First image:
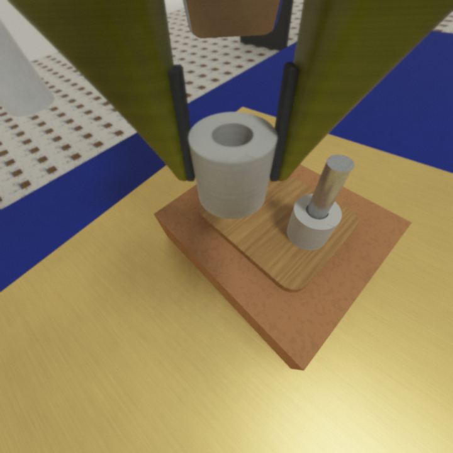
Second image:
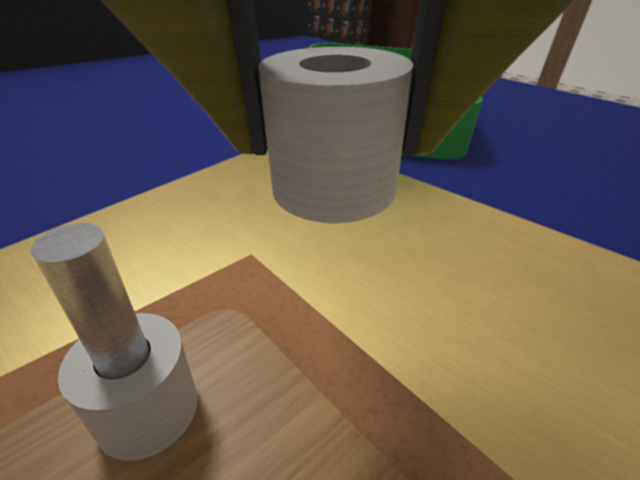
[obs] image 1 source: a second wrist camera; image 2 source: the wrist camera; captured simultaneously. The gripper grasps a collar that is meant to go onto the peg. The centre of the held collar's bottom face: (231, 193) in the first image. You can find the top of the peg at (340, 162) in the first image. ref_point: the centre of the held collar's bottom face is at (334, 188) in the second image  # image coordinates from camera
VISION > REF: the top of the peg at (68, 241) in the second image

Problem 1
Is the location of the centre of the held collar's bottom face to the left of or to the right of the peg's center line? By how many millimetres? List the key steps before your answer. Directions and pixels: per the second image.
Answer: Bottom at (334, 188), peg at (68, 241)
Gap along the axis ≈ 2.7 mm
Pushed straight on, it lands at (333, 201)
Its miss has a component of 265.2 px to the right
Scale that way ≈ 6.12 px/mm
Offset = 265.2 / 6.12 = 43.3 mm
Final answer: Right, 43.3 mm
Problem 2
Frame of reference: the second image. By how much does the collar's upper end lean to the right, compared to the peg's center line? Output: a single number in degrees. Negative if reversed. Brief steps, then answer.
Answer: Bottom at (334, 188)
20 mm back along its center line: (335, 70)
If it were straight, that would be at (342, 70)
The difference has a component of 7.5 px to the left
At about 6.32 px/mm, that's 7.5 / 6.32 = 1.2 mm
Its upper end leans asin(1.2 / 20) = 3° that way, so its bottom points to the right
Final answer: -3
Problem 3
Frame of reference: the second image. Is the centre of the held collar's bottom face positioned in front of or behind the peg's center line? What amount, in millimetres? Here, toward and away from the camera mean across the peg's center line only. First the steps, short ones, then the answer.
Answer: The second image: bottom at (334, 188), peg at (68, 241)
The first image: bottom at (231, 193), peg at (340, 162)
Let g be the gap along the axis, d the offset away from the second image's camera, and s the offset to the right in the second image
s ≈ 43.3 mm
In the second image it looks -5.6 mm out along the axis: 0.85 g + 0.49 d - 0.2 s = -5.6
In the first image it looks -18.0 mm out along the axis: 0.81 g - 0.38 d - 0.46 s = -18.0
Solving: g = 2.9 mm, d = 1.2 mm
Final answer: Behind, 1.2 mm
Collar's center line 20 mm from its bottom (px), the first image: (232, 138)
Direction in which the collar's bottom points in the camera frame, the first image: [0.03, 0.56, 0.83]
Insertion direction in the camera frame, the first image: [0.08, 0.54, 0.84]
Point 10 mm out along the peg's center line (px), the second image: (40, 183)
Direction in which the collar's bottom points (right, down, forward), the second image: [0.02, 0.78, 0.62]
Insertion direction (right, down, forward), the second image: [-0.04, 0.79, 0.61]
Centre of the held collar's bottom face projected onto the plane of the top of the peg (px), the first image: (232, 198)
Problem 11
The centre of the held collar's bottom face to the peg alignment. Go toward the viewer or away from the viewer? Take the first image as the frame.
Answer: Away
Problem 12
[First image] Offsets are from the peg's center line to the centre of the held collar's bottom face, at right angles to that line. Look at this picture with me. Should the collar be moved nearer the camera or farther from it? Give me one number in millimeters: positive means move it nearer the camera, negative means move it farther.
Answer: -27.1 mm
